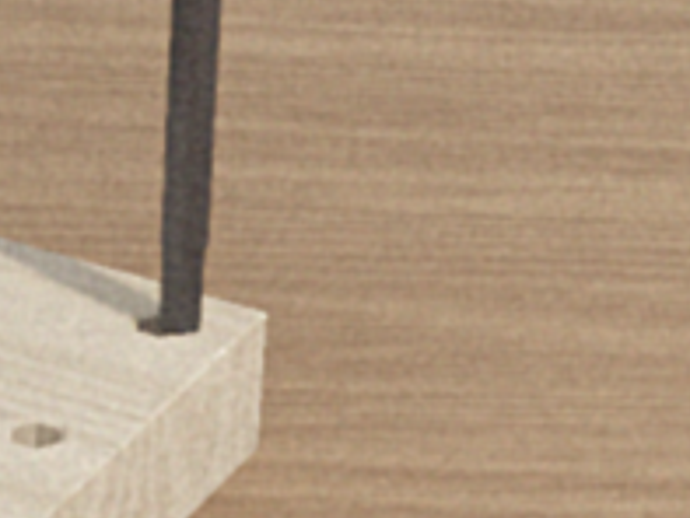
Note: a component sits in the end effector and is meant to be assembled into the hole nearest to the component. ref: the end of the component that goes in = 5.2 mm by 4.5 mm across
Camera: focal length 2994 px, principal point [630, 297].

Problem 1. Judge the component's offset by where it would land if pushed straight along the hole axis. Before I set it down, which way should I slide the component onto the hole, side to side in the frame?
Left
